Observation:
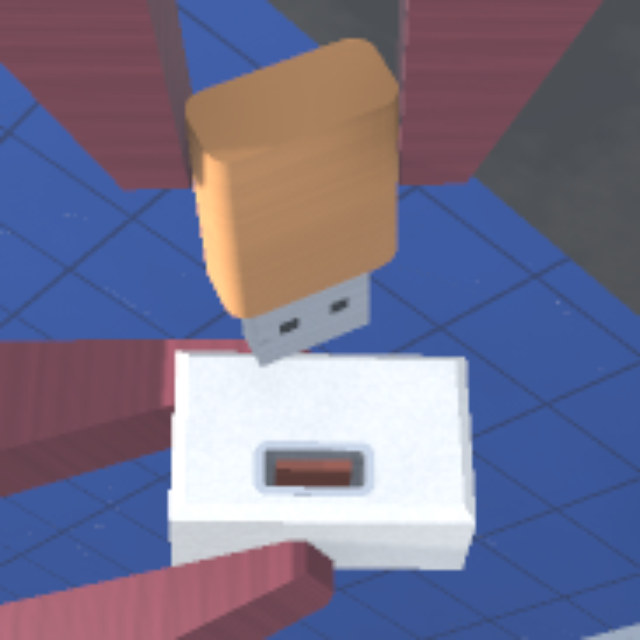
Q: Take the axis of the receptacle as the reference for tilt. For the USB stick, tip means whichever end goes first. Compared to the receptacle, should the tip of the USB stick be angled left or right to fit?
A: Left.

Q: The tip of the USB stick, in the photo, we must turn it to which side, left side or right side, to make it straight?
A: left

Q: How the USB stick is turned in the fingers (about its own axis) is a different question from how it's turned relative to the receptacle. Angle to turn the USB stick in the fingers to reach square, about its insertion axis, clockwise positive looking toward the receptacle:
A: +25°

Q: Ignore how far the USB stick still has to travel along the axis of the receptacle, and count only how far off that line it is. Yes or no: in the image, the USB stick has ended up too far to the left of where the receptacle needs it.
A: Yes

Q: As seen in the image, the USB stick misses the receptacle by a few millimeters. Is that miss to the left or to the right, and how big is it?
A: To the left, 2.3 mm

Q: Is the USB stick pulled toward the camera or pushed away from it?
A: pulled

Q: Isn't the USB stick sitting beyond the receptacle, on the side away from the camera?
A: No

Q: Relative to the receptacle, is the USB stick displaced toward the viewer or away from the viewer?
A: Toward the viewer

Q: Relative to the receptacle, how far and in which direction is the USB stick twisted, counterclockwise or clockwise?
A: It's twisted 25° counterclockwise.
